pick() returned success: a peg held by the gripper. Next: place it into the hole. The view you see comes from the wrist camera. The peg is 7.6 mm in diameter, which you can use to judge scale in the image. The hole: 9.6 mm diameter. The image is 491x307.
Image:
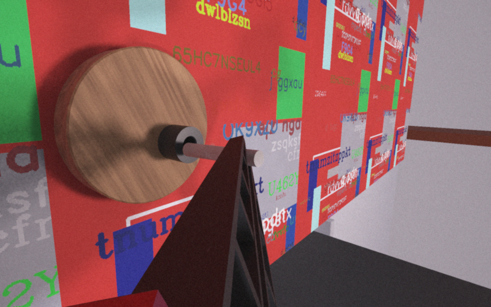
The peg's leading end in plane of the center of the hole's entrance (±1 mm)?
No
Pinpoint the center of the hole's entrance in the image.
[190, 145]
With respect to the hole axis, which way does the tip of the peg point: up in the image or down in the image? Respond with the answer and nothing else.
Down
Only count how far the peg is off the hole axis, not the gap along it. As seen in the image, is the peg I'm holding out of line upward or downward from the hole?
downward
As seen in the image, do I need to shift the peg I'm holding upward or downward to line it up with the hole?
upward
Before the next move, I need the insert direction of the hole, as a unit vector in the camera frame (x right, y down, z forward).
[-0.77, -0.13, 0.62]
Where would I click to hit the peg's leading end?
[188, 149]
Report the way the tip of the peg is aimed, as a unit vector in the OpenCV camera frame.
[-0.76, -0.09, 0.64]
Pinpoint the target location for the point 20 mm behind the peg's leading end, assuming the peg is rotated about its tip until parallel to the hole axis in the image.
[213, 154]
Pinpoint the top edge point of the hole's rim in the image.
[191, 136]
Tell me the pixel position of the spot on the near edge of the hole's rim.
[183, 143]
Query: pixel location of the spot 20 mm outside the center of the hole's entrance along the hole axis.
[215, 149]
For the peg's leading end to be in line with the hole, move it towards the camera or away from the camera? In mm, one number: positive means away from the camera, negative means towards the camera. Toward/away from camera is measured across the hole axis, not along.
3.6
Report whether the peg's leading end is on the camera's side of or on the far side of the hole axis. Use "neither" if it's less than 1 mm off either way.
Camera's side
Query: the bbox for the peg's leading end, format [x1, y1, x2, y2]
[182, 142, 193, 156]
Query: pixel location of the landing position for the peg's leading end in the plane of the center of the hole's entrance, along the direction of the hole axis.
[184, 148]
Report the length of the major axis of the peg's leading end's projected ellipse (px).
13
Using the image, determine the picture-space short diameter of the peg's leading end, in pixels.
10
